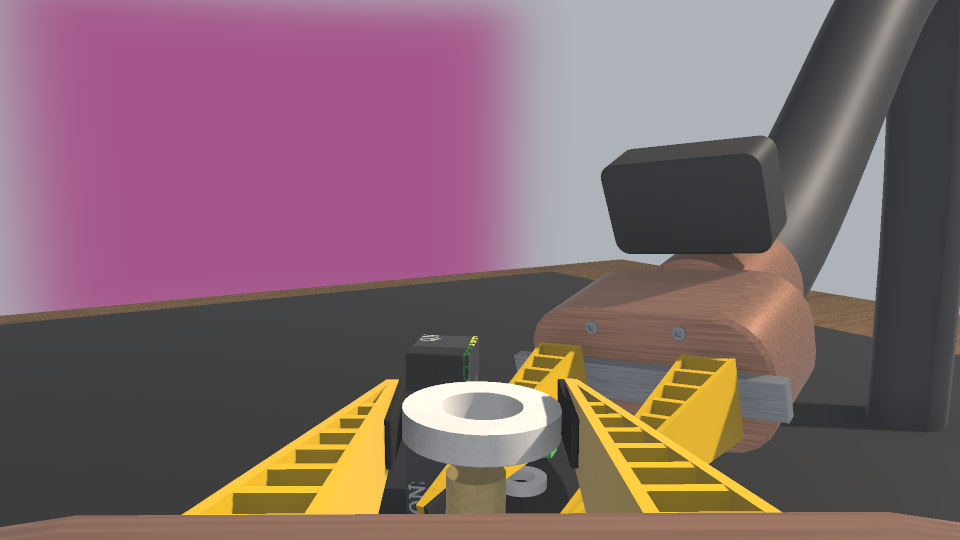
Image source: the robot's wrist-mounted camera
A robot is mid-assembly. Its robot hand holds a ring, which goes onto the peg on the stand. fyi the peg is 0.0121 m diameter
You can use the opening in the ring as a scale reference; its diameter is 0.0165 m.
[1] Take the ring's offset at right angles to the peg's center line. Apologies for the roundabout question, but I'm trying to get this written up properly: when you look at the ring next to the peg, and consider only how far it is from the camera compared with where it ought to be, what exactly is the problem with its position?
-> It's too far from the camera
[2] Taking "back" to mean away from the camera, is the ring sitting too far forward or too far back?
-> too far back
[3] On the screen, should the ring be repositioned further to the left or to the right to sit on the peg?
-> It should be repositioned further to the left.
